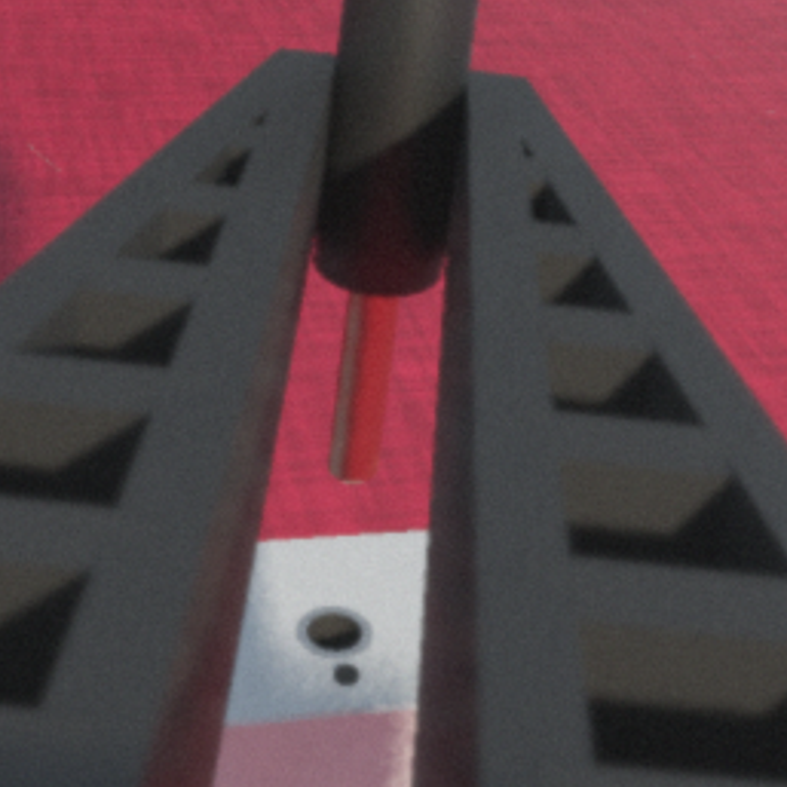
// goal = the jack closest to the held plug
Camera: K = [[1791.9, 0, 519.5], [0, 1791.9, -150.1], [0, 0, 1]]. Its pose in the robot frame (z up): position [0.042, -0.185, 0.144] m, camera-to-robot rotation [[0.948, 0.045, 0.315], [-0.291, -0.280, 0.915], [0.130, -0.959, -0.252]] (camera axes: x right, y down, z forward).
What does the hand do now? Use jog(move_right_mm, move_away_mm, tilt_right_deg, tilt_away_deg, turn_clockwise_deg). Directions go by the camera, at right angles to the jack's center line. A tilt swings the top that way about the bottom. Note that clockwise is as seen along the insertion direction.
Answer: jog(0.2, 0.0, 0, 0, 0)
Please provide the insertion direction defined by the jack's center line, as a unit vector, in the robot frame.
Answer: [0.00, 0.00, -1.00]
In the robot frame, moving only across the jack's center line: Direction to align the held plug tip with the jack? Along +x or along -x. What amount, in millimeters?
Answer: 0 mm
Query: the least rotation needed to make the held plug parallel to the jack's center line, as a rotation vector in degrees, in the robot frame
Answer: [0, 0, 0]
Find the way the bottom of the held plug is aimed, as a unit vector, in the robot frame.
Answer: [0.00, 0.00, -1.00]
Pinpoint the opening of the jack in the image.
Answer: [334, 632]
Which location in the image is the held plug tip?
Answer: [351, 473]
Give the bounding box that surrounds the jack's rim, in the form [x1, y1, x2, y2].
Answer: [306, 613, 362, 652]
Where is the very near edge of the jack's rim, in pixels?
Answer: [332, 651]
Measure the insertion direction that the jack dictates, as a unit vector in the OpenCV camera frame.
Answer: [-0.13, 0.96, 0.25]
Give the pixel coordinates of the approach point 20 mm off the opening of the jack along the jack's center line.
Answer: [361, 411]
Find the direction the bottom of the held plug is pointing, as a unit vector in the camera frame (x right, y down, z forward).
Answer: [-0.13, 0.96, 0.25]
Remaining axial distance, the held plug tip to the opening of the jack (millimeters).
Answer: 15 mm
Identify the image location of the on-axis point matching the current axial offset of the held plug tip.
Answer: [353, 473]
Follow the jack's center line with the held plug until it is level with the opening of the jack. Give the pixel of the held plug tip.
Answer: [332, 632]
